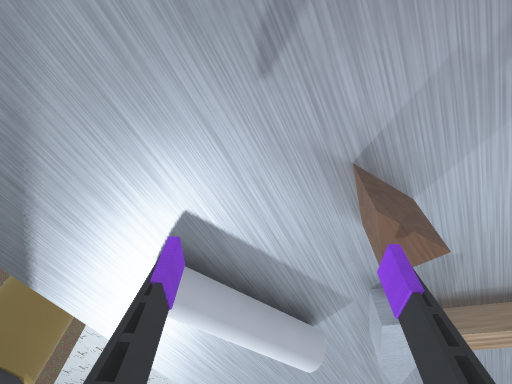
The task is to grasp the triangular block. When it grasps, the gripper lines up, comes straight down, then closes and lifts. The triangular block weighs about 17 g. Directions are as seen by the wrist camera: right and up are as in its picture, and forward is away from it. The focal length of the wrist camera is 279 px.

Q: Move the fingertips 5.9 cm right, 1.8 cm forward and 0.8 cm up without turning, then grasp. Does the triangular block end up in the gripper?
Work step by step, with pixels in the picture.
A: Open fingertips: [309, 227] and [483, 232]
Their height above the table: 2.8 cm
Way in: clear.
The fingers overlap it by 1.3 cm from their tips.
Width at the pads: 3.5 cm
Once gripped, the pads press on it about 10° from head-on.
Weight: about 17 g
Center of mass: [388, 220], 0.4 cm horizontally from the middle of where it's gripped
The pads can hold that.
Answer: Yes

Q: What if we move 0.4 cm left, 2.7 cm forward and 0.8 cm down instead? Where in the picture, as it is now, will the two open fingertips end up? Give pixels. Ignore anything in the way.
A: [188, 256] and [351, 261]

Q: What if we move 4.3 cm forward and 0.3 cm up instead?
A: [201, 231] and [348, 236]

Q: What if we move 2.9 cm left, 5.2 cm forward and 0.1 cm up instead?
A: [158, 231] and [296, 236]

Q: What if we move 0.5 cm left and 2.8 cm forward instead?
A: [187, 240] and [349, 245]

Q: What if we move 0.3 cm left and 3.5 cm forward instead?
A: [193, 237] and [348, 243]

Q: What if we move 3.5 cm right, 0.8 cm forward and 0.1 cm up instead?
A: [263, 245] and [451, 252]

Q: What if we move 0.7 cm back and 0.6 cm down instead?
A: [178, 270] and [390, 278]

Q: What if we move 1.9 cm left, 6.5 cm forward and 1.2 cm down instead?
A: [179, 248] and [308, 252]
